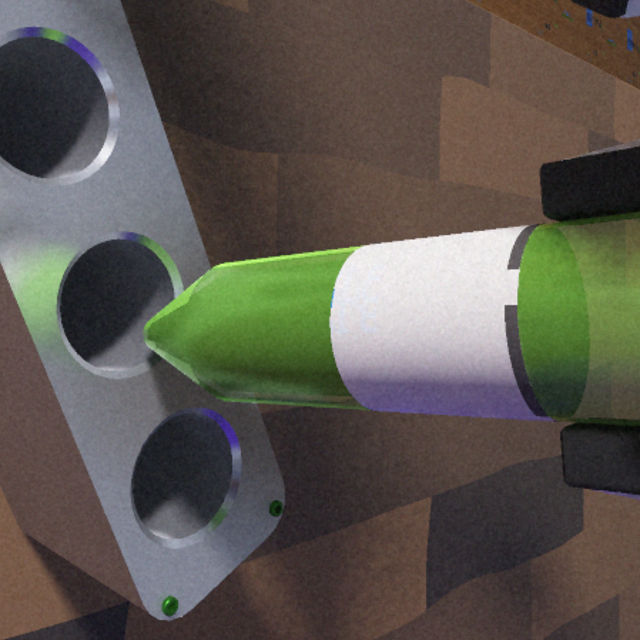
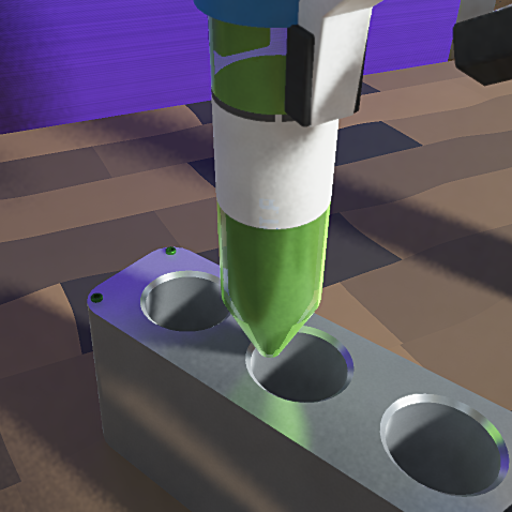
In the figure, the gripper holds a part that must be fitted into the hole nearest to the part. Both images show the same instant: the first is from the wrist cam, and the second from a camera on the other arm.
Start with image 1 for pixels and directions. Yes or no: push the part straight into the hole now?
No. Tilt the part's back end 5° down in the image and 5° towards the camera, pivoting on its tip. Move the part 5.9 mm up in the image and 7.6 mm towards the camera. Then guide it straight in.
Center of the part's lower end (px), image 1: (155,333)
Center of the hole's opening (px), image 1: (124,304)
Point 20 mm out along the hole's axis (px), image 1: (176,308)
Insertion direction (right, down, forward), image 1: [-0.67, 0.02, 0.74]
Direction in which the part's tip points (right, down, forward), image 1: [-0.74, 0.10, 0.66]
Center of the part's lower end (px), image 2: (269,348)
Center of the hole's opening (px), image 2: (299,361)
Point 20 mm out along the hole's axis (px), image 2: (305,311)
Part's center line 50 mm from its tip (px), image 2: (272,224)
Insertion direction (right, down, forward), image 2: [-0.01, 0.84, 0.53]
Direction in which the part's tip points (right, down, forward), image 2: [0.04, 0.77, 0.63]
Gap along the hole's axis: 2.2 mm
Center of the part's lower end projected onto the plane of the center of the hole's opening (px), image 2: (269,353)
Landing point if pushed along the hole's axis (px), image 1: (150,333)
